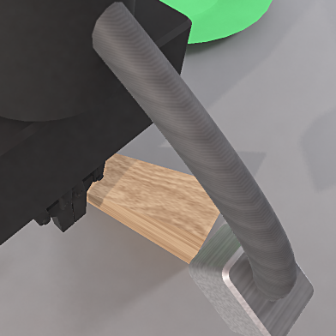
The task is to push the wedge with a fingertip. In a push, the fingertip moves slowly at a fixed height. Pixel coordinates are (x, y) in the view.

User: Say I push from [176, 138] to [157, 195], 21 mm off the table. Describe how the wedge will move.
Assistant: It slides along with almost no turn.
